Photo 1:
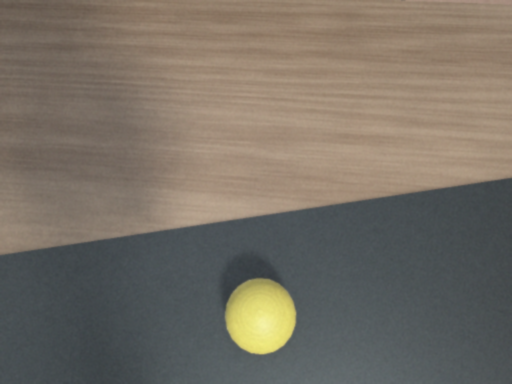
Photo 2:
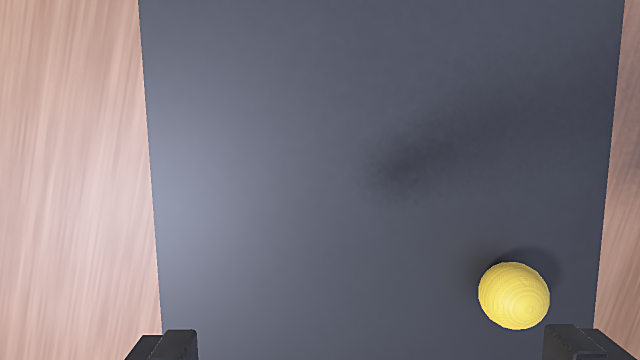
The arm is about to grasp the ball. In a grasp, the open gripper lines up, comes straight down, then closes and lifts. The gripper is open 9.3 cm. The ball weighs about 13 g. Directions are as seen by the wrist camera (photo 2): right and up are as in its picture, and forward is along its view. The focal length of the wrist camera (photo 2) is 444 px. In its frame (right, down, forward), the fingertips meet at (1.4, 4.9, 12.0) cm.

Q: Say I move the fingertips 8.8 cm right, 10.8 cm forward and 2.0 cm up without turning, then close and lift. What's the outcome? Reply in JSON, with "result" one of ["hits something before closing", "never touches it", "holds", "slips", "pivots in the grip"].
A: {"result": "never touches it"}

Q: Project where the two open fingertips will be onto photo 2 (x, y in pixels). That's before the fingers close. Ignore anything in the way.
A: (428, 236) and (607, 234)

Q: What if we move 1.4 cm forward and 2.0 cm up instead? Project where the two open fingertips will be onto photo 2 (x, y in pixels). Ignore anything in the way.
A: (211, 275) and (518, 271)

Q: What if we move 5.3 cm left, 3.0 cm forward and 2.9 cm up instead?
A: (65, 239) and (341, 235)

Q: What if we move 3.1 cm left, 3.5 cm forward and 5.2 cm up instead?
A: (136, 173) and (403, 170)
